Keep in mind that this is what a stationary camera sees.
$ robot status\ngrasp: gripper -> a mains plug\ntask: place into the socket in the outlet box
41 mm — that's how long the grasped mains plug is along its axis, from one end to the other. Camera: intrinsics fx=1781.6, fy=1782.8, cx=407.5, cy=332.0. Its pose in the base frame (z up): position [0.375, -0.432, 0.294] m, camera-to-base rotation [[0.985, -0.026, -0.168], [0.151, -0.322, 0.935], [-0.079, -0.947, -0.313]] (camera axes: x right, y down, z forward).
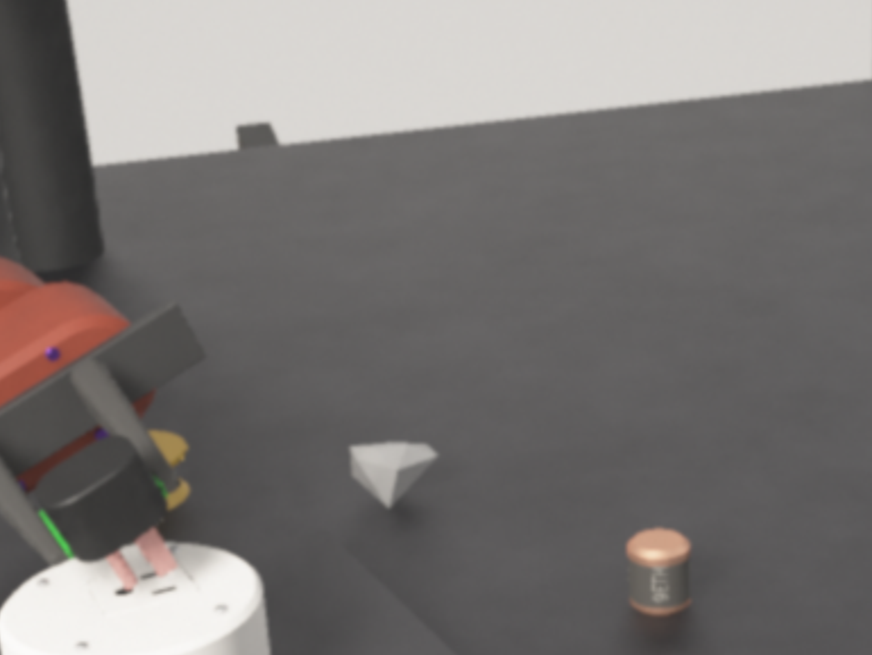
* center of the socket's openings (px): [142, 586]
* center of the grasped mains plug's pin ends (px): [148, 574]
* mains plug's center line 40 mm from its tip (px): [85, 472]
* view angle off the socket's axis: 65°
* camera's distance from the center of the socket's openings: 55.7 cm
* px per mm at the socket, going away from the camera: 1.4
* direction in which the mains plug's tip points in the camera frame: [0.40, 0.81, 0.43]
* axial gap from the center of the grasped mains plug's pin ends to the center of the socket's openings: 5 mm
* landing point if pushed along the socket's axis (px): [150, 589]

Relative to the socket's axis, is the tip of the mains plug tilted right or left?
right

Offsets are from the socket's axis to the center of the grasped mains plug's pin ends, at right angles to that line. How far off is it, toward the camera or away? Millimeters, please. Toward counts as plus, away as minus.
+3 mm

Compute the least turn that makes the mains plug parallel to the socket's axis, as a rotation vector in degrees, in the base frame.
[-12, 18, 0]

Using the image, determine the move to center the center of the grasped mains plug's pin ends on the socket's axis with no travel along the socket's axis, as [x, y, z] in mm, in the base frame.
[-3.2, 1.9, 0.0]

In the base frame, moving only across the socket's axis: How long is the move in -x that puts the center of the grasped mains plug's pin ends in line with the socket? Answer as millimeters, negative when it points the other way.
3

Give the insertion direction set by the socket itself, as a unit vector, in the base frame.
[0.00, 0.00, -1.00]
